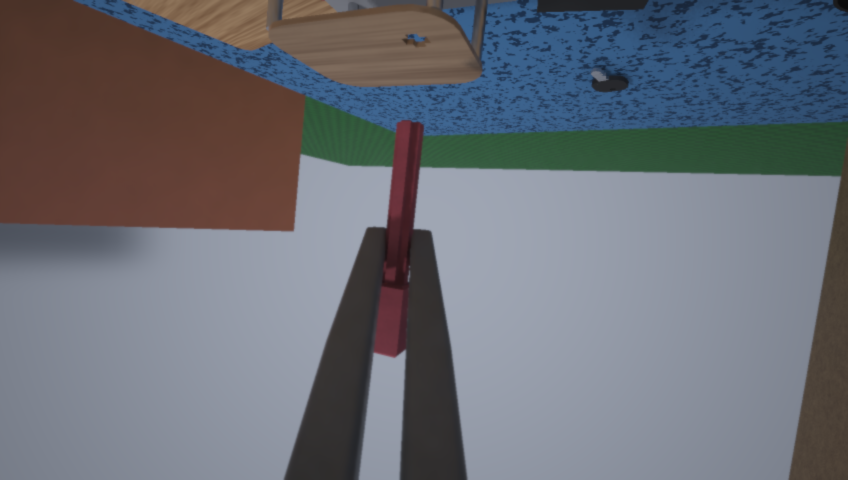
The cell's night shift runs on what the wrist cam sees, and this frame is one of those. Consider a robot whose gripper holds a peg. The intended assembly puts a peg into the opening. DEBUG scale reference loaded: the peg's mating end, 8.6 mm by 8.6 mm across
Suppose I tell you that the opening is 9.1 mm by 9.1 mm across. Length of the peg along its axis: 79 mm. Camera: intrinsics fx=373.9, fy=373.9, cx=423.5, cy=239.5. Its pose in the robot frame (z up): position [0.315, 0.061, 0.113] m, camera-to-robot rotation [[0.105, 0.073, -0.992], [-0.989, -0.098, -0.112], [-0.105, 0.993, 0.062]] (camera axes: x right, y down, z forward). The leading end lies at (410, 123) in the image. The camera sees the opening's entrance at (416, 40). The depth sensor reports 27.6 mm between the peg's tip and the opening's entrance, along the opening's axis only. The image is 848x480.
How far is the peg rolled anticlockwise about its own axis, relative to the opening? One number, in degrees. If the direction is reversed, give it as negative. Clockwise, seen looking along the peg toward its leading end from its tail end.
-2

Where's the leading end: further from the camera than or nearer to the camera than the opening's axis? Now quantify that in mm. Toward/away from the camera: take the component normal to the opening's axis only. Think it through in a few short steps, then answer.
Leading end at (410, 123), opening at (416, 40)
Gap along the axis ≈ 27.6 mm
Pushed straight in, it lands at (419, 39)
Its miss has a component of 1.7 px nearer to the camera
Scale that way ≈ 1.39 px/mm
Offset = 1.7 / 1.39 = 1.2 mm
Answer: 1.2 mm nearer

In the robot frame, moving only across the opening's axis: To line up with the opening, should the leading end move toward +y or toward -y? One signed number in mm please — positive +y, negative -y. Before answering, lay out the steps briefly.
Move to the right ≈ -1.0 mm, along [0.04, -1.00, 0.00]
Move further from the camera ≈ 1.2 mm, along [-1.00, -0.04, 0.00]
y: -1.0 × -1.0 + 1.2 × -0.04 = 1.0 mm
Answer: 1.0

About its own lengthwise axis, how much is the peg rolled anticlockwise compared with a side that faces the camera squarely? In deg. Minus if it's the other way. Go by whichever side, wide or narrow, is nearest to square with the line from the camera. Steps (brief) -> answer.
Across its leading end, its midline runs from (399, 123) to (422, 123)
Square to the camera, that would run from (398, 121) to (423, 124)
So it's rolled about 23° anticlockwise
Answer: 23

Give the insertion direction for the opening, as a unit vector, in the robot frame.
[0.00, 0.00, -1.00]

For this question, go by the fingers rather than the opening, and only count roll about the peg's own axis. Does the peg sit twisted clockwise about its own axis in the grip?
no

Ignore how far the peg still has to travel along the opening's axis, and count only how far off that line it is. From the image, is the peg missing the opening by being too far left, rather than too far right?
No

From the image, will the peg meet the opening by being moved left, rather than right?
Yes

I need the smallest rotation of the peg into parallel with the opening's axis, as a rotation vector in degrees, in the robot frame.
[0, 0, 0]
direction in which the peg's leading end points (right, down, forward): [0.11, -0.99, -0.06]
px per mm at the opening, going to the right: 3.0
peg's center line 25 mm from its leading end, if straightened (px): (403, 197)
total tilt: 0 deg
